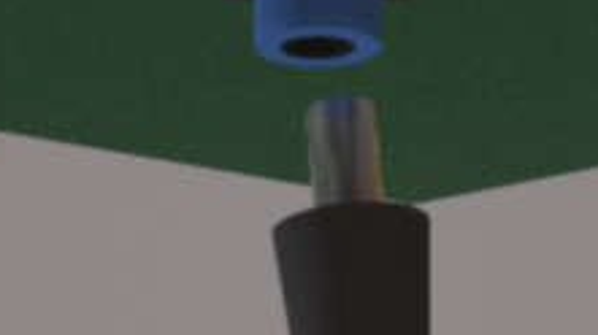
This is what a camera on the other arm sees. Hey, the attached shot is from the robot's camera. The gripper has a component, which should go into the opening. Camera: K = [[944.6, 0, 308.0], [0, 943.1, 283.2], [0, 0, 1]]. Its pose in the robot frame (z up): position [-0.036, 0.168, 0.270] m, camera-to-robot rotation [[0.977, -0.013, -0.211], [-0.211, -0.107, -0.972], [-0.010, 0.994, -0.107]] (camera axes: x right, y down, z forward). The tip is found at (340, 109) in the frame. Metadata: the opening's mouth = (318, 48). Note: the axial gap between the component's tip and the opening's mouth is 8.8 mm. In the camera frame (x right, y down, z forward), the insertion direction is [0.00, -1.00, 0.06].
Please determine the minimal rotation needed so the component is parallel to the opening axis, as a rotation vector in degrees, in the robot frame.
[10, -6, 0]
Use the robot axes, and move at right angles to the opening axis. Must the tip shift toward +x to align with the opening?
no
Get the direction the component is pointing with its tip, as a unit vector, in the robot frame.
[-0.11, -0.12, -0.99]
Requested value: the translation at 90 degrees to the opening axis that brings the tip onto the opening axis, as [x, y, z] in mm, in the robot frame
[-2.8, 3.7, 0.2]
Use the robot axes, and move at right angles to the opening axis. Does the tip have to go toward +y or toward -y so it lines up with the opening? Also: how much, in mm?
3.7 mm +y
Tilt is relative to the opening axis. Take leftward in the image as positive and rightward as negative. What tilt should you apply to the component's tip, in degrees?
-4°
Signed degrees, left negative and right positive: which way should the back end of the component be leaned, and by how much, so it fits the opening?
-4°
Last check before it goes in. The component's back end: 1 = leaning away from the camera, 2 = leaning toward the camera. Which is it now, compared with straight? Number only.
2
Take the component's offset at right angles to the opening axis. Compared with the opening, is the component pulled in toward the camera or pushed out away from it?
Pushed out
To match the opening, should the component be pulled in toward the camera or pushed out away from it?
Pulled in
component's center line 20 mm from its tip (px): (350, 231)
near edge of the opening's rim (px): (317, 36)
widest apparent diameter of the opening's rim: 72 px
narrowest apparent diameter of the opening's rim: 23 px
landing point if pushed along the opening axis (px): (340, 54)
